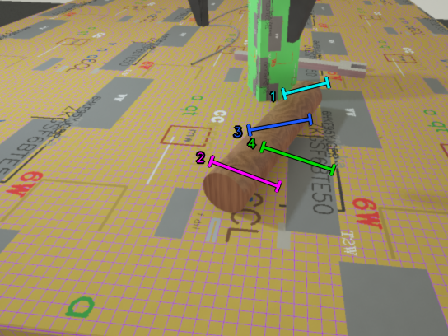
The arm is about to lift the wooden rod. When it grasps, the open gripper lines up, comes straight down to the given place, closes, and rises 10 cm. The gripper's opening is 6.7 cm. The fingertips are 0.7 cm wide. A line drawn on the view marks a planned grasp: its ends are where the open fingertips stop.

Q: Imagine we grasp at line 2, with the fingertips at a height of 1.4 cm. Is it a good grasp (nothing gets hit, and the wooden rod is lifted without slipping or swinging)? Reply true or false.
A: true
